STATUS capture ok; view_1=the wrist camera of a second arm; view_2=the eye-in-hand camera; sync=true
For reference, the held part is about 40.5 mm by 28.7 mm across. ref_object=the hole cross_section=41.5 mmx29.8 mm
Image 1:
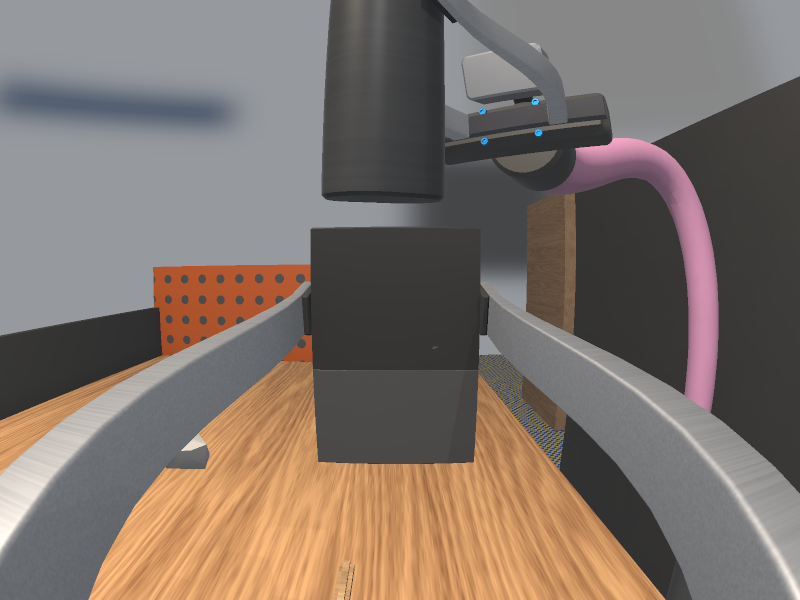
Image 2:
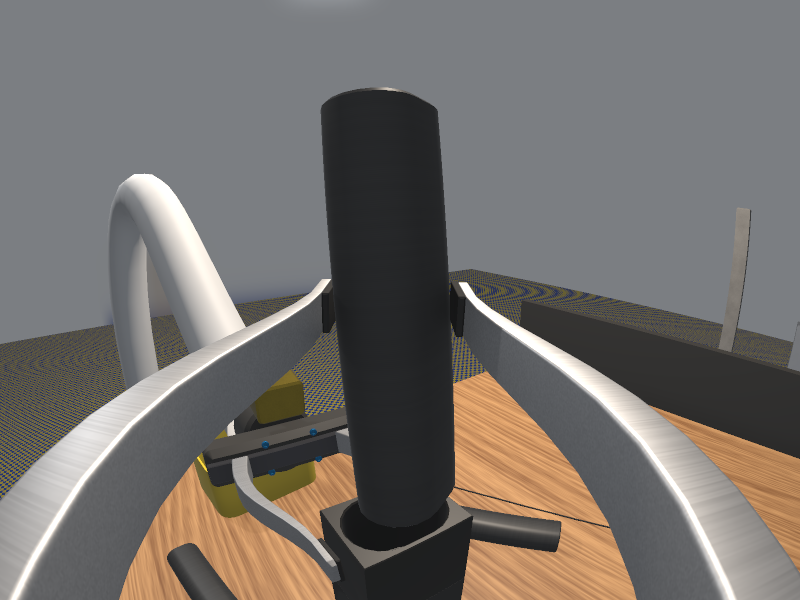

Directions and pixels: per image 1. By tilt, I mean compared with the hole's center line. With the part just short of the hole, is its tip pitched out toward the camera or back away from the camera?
Back away from the camera
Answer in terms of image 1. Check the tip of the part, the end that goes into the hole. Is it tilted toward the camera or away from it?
Away from it
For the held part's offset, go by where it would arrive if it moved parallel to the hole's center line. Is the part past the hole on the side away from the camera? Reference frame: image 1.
Yes
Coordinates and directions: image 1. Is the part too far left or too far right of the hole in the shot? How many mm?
Left, 3.9 mm
